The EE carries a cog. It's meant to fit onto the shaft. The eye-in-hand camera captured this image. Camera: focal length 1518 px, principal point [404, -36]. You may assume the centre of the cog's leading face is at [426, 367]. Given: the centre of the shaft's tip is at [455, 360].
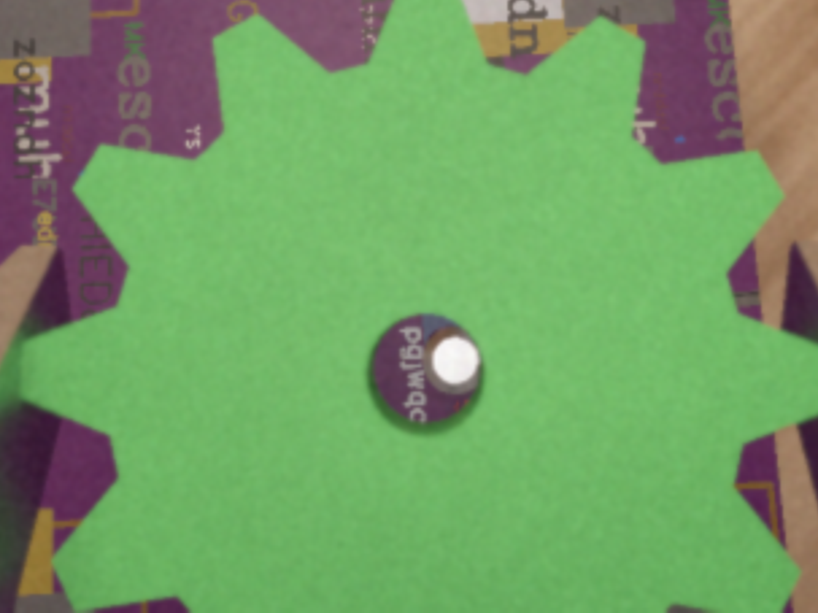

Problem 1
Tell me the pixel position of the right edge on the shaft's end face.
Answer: [476, 360]

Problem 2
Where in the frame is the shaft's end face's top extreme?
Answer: [455, 339]

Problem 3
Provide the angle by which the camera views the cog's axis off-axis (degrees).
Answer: 2.1

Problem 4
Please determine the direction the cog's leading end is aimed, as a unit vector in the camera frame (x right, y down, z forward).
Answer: [0.02, 0.22, 0.97]

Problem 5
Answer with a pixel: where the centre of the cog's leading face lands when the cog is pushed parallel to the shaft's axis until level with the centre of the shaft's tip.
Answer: [426, 359]

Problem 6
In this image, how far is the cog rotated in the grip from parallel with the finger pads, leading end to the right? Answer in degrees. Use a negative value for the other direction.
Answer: 0.3

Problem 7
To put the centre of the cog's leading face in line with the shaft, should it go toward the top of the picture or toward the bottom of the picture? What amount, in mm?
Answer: 0.1 mm down

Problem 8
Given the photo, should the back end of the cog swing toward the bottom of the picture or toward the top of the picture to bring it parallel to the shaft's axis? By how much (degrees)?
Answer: 0.4 deg up

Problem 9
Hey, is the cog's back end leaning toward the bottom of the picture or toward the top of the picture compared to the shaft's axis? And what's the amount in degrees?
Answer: 0.4 deg down
